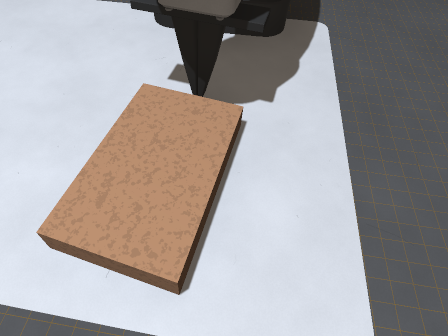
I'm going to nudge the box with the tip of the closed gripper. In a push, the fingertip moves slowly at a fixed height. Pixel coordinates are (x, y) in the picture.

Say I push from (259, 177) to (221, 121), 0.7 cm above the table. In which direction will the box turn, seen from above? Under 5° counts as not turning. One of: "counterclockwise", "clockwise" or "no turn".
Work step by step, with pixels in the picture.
In the picture, it goes mostly up.
The center of mass is at (158, 168).
The push's line passes right of the center of mass.
Pushing up, right of the center of mass, turns it counterclockwise.
Answer: counterclockwise
